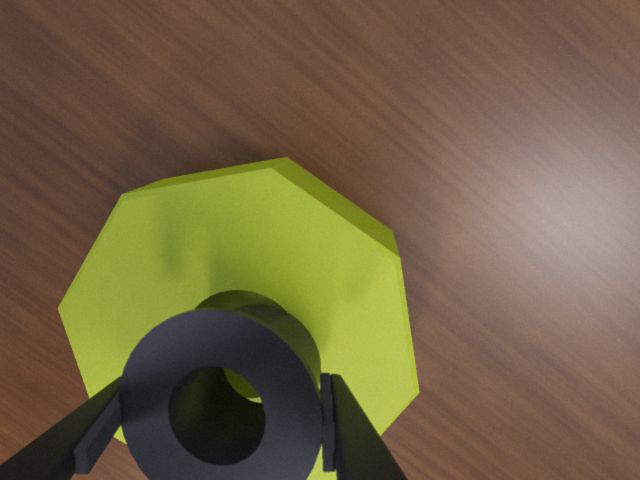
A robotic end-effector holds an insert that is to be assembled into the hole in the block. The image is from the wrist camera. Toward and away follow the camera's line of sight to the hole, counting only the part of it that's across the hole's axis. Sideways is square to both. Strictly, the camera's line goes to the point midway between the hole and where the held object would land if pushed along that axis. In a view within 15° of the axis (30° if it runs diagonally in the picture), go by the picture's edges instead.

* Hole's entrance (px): [242, 346]
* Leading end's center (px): [260, 364]
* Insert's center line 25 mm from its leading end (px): [222, 408]
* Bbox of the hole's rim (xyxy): [183, 290, 301, 398]
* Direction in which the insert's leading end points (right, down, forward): [0.19, -0.10, 0.98]
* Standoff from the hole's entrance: 4.6 mm
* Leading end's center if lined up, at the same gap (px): [237, 354]
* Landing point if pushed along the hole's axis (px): [264, 355]
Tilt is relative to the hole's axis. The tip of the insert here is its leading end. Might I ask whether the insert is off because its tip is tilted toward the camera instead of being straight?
No
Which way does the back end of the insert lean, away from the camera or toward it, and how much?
Toward the camera, 6 degrees.
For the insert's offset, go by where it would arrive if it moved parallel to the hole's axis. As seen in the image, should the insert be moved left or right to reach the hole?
Left
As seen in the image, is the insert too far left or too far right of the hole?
Too far right
